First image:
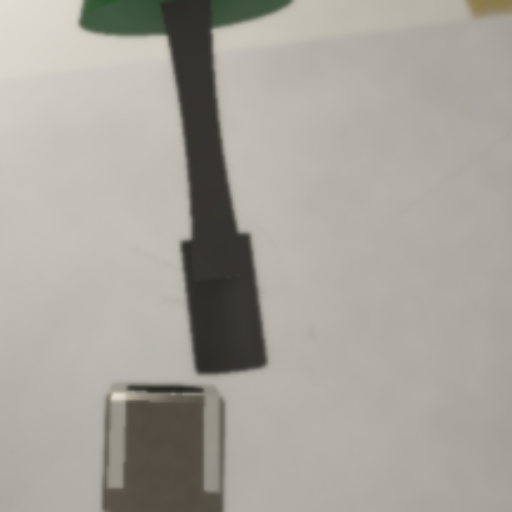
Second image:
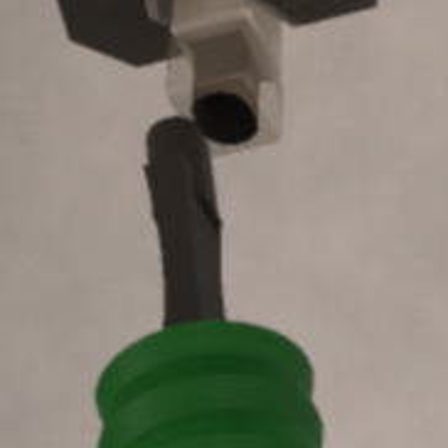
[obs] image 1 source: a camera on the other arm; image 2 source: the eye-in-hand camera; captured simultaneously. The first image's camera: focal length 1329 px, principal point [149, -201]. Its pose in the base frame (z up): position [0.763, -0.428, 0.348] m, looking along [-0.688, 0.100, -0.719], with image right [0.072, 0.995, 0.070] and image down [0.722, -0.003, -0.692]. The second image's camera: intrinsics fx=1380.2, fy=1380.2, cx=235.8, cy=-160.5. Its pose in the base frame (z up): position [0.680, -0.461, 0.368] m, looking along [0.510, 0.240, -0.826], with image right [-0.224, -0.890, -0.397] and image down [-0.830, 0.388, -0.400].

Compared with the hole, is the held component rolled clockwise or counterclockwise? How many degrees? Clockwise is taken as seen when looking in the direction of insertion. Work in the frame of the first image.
clockwise, 2°
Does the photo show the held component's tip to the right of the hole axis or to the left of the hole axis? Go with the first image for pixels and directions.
right
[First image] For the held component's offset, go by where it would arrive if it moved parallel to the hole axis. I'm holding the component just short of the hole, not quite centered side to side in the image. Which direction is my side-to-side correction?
Leftward.
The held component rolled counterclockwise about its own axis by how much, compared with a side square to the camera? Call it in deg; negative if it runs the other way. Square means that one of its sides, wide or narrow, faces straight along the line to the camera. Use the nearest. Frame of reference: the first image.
0
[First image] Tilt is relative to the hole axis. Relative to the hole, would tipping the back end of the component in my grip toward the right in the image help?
Yes
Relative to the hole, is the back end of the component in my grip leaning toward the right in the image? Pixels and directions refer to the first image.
No
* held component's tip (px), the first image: [231, 369]
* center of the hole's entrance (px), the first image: [165, 388]
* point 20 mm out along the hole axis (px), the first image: [171, 113]
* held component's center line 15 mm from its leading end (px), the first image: [205, 163]
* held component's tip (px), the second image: [177, 141]
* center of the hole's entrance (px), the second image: [225, 118]
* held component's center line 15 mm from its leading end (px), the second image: [191, 269]
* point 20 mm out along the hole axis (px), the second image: [219, 298]
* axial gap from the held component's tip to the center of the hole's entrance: 1.4 mm
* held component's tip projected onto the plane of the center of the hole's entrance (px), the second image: [178, 130]
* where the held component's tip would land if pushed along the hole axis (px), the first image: [231, 390]
